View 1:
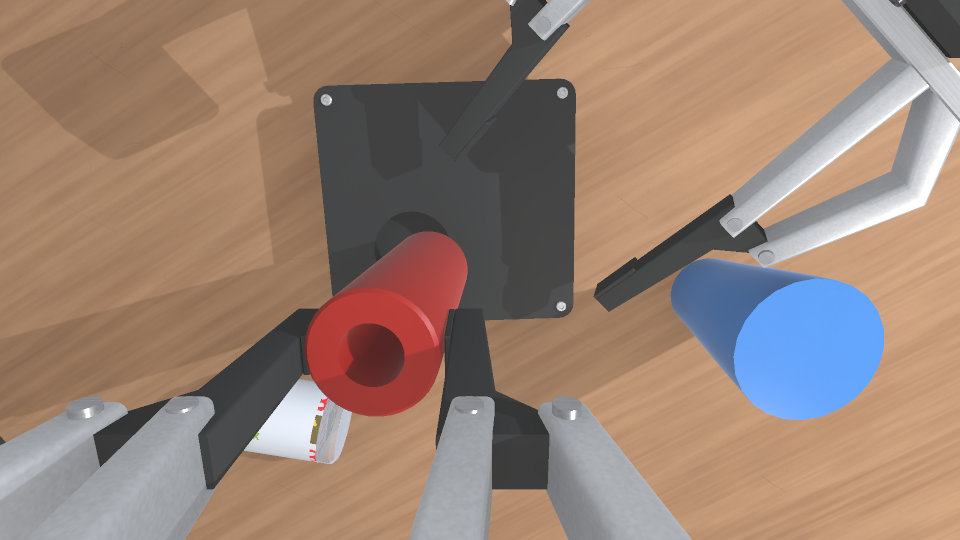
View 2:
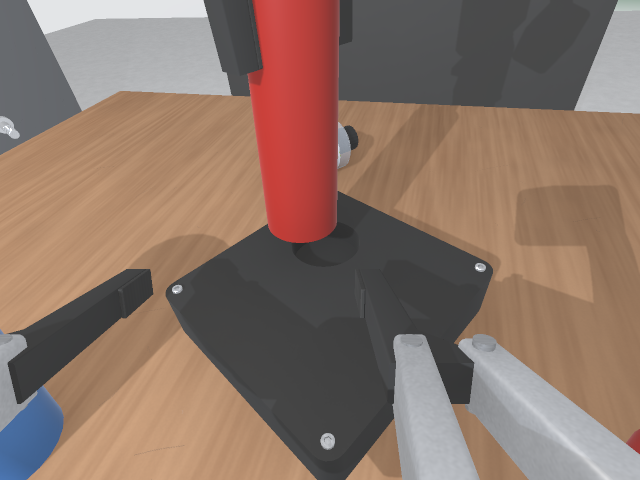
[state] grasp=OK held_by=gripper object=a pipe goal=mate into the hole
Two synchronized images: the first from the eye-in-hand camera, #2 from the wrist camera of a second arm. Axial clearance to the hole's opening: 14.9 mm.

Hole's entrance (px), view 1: (412, 250)
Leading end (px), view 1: (429, 269)
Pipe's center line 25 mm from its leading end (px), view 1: (418, 284)
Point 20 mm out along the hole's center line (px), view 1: (406, 259)
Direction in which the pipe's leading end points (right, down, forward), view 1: [0.04, -0.22, 0.98]
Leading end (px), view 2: (302, 221)
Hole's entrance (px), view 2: (325, 242)
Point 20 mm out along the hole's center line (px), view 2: (323, 208)
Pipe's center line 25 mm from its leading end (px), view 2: (299, 170)
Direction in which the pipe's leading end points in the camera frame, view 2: [0.02, 0.78, 0.63]
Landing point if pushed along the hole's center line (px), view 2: (305, 245)
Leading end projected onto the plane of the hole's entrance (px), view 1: (432, 261)

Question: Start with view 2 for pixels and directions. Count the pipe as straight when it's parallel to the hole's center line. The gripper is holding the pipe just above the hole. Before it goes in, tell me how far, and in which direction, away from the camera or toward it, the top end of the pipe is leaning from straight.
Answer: 2 degrees, away from the camera

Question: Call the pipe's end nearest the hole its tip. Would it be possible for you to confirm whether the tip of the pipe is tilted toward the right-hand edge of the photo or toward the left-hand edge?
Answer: It is tilted toward the left-hand edge.

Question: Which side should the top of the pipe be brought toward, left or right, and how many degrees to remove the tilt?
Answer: Left, 3°

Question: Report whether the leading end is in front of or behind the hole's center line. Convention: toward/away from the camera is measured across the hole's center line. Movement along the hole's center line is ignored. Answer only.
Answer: In front
